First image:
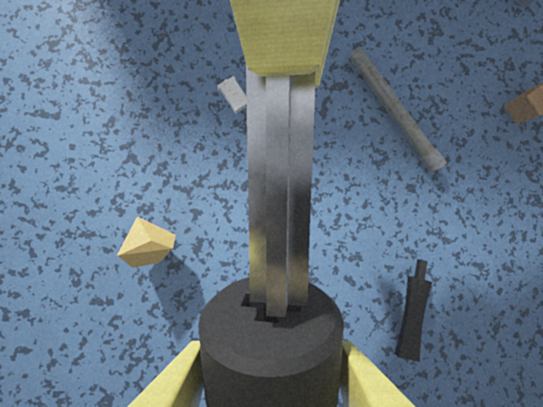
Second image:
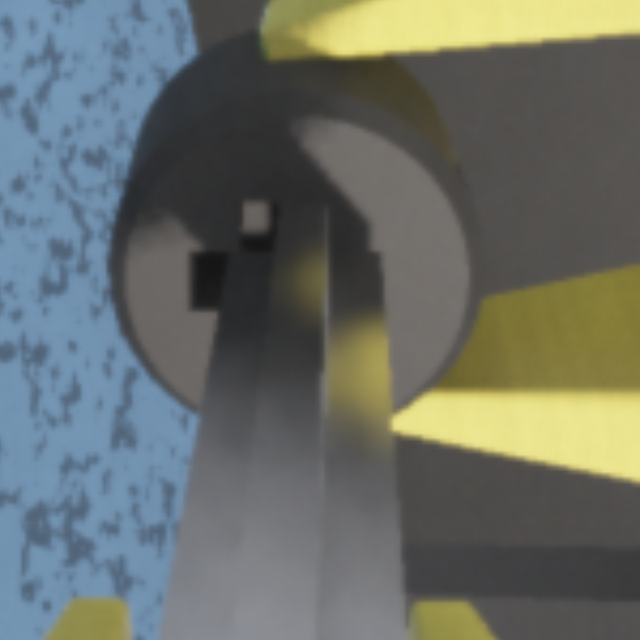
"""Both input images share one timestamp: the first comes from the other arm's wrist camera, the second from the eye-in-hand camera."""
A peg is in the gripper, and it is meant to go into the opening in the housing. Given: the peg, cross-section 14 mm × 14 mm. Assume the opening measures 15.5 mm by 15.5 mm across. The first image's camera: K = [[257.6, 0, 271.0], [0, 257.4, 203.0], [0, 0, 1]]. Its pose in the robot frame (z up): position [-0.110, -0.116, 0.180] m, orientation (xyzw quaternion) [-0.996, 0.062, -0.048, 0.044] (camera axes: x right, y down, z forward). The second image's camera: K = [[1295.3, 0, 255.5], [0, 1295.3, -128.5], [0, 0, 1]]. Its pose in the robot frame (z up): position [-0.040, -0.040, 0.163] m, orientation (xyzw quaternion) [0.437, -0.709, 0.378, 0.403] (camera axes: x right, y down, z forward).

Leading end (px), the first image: [279, 301]
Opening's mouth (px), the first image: [271, 301]
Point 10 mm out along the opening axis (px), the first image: [271, 267]
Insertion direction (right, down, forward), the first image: [0.01, 0.97, 0.25]
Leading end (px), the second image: [306, 270]
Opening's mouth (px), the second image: [271, 281]
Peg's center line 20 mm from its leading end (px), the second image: [298, 392]
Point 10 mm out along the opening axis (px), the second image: [271, 337]
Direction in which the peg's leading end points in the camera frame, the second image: [0.07, -0.17, 0.98]
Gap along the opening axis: 2.5 mm
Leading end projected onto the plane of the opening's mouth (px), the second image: [305, 258]
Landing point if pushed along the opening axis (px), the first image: [279, 310]
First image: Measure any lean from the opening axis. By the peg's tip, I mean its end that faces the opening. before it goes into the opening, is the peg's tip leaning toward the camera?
yes
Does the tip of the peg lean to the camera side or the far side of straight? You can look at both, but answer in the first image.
It leans to the camera side, by 3°.
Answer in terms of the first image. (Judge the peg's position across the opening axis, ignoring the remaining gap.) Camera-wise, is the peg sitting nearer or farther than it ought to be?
nearer
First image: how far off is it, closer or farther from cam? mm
closer, 3.5 mm
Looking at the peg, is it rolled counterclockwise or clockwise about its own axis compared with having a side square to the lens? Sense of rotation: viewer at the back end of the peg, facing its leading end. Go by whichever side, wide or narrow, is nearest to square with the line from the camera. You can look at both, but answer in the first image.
Clockwise
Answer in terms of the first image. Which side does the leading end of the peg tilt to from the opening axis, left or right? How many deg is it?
1° left
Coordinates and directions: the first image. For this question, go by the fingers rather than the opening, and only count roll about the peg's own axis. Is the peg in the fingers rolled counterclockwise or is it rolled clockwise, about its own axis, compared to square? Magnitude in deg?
2° counterclockwise
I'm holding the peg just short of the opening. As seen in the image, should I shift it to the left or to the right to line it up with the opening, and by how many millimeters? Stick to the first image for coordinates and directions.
To the left, 1.9 mm
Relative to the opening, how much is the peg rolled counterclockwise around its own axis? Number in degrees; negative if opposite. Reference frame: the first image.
2
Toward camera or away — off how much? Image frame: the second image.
2.3 mm toward the camera.
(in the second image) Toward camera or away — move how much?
2.3 mm away from the camera.
